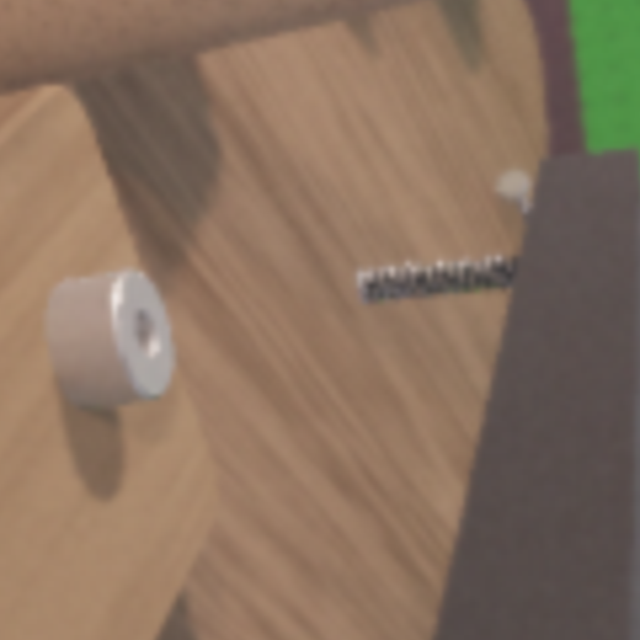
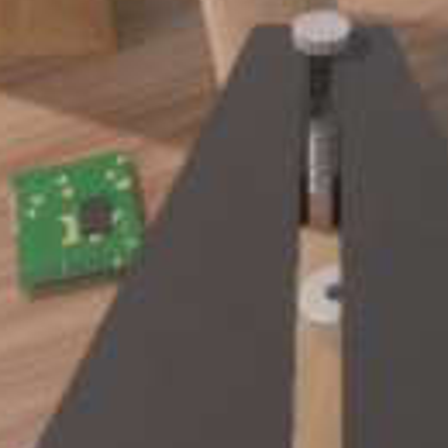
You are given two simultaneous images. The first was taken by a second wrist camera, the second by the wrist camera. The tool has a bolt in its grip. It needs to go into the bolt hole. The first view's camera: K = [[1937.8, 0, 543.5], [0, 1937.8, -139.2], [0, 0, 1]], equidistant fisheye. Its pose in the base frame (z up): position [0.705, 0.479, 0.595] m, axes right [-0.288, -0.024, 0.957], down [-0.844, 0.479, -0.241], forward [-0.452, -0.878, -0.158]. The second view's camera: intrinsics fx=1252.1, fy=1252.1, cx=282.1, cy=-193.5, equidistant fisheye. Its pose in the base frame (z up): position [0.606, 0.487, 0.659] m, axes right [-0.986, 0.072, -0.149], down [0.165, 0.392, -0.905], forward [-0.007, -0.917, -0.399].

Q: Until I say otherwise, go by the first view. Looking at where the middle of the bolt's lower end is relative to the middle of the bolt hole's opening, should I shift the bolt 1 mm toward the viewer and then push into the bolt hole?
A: Not yet. Tilt the bolt's rear end 6.0 degrees toward the top of the picture and 5.5 degrees toward the viewer, pivoting on its tip. Then make that move, and guide it straight in.
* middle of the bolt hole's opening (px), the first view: (146, 333)
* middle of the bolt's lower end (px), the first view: (360, 287)
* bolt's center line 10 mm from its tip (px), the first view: (479, 275)
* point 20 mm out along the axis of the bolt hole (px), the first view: (365, 291)
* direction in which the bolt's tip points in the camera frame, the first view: [-0.99, 0.12, 0.09]
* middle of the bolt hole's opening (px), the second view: (338, 291)
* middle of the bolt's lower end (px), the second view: (320, 188)
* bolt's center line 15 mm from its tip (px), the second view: (321, 99)
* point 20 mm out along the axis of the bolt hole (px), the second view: (319, 190)
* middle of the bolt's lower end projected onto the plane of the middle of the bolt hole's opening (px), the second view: (338, 287)
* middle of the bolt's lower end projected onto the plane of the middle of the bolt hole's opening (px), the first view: (148, 327)
